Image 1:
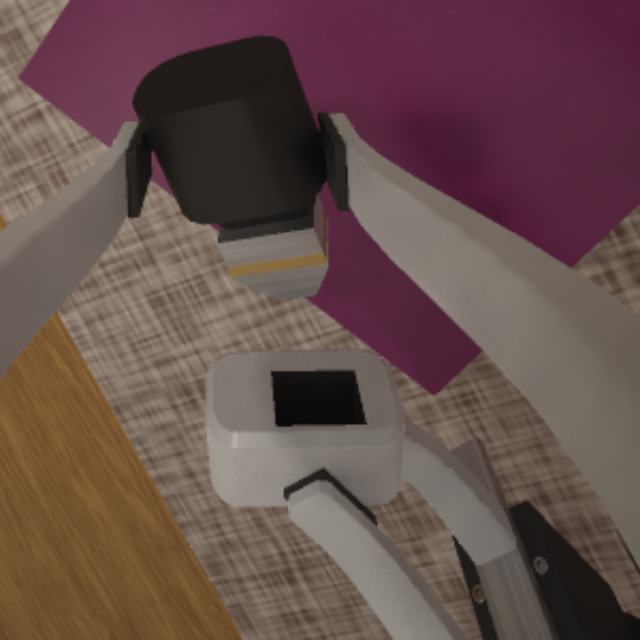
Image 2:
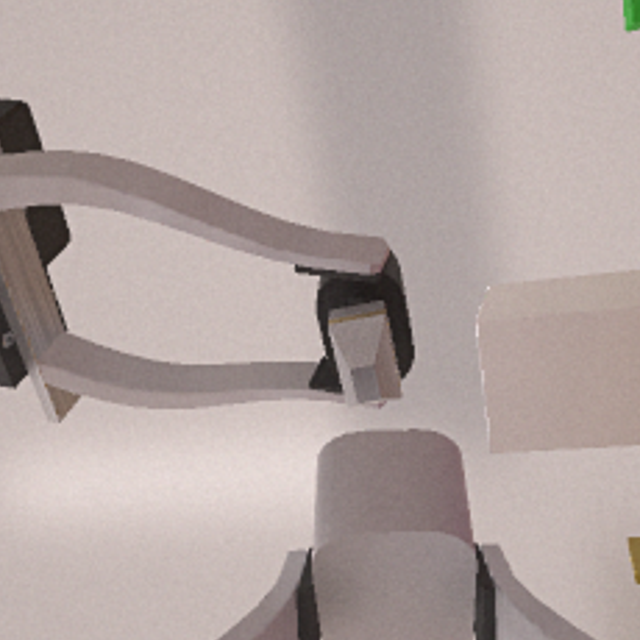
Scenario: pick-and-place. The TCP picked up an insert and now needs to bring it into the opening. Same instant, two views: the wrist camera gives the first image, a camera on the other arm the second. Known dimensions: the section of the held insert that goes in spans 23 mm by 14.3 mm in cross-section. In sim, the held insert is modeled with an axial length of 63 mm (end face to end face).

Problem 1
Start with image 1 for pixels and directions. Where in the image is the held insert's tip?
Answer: (297, 287)
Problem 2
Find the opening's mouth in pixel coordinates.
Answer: (316, 397)
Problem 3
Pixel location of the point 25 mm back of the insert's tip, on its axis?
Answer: (265, 209)
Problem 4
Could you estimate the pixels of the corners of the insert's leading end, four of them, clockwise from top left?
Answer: (280, 280), (315, 275), (315, 295), (279, 300)
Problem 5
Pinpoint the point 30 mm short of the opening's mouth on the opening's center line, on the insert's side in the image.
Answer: (316, 310)
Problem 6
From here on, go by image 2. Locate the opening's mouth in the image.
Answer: (379, 504)
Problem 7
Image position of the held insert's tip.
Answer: (365, 384)
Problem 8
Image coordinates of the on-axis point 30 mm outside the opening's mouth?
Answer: (376, 398)
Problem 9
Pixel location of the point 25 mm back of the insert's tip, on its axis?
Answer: (365, 344)
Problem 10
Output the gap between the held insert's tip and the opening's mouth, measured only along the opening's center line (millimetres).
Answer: 40.0
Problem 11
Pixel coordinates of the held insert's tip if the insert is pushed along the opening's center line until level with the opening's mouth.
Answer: (367, 521)
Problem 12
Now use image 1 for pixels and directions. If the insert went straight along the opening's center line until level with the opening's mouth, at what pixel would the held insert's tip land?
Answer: (299, 406)
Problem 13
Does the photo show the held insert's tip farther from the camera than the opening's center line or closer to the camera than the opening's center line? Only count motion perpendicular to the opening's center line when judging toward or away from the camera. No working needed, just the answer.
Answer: closer
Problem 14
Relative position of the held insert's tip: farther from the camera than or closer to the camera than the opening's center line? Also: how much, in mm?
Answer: 3.1 mm closer
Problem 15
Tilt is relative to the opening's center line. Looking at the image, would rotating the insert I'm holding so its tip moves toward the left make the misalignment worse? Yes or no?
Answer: No
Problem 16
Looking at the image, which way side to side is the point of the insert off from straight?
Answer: Right
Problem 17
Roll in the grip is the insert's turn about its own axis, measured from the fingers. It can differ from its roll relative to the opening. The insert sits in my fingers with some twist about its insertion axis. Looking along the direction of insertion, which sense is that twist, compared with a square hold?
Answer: Clockwise
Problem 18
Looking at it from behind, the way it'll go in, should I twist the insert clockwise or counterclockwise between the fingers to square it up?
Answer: counterclockwise
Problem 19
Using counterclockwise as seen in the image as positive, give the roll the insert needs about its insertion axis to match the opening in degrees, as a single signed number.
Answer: 9
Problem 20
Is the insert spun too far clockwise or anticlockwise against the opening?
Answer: clockwise
